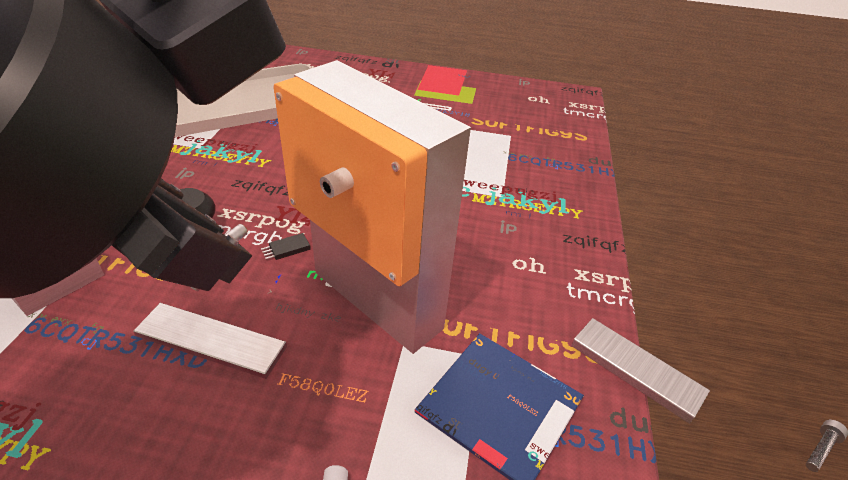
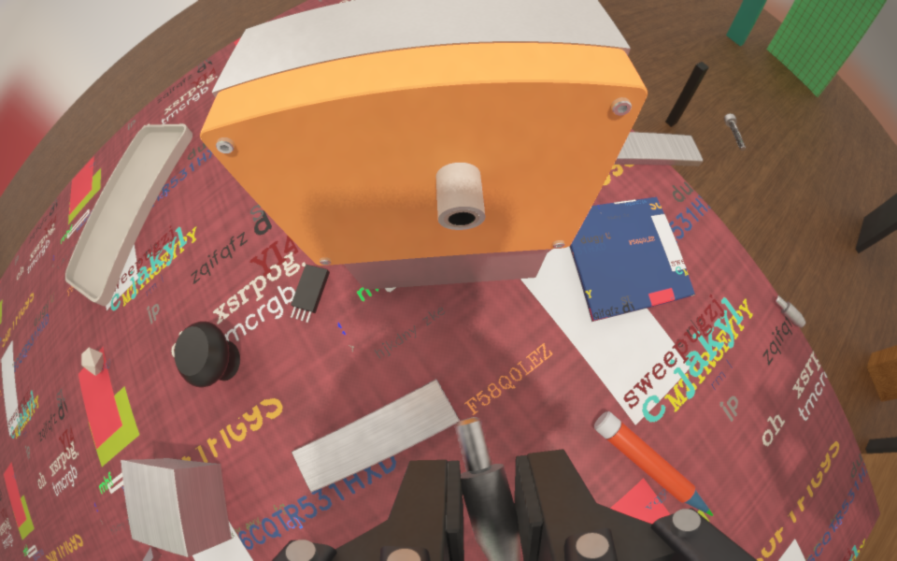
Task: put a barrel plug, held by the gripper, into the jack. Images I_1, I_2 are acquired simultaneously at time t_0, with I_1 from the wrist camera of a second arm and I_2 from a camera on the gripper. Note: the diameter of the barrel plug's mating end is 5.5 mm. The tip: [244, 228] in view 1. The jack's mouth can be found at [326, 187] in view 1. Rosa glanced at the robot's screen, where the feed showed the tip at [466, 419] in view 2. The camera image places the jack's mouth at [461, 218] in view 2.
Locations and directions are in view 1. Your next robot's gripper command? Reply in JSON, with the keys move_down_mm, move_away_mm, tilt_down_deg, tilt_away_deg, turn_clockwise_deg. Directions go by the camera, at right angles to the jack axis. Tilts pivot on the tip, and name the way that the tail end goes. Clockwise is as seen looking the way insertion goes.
{"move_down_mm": 0.0, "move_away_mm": -2.3, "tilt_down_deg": -8, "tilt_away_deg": 8, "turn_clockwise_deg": 0}
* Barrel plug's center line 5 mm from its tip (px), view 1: [235, 234]
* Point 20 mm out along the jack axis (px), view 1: [291, 205]
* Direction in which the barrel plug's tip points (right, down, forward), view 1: [0.53, -0.55, 0.64]
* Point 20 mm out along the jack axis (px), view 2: [468, 304]
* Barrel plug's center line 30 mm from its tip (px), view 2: [503, 552]
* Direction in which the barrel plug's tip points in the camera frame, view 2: [-0.25, -0.91, 0.32]
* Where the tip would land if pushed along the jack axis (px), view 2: [454, 222]
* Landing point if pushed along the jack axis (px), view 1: [324, 188]
